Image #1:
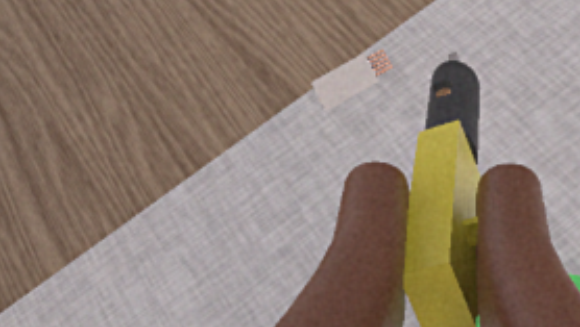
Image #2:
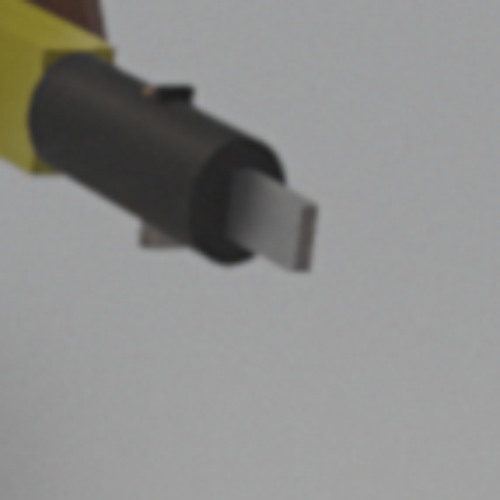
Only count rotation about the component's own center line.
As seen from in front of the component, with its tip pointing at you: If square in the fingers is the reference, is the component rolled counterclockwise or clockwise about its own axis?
Clockwise
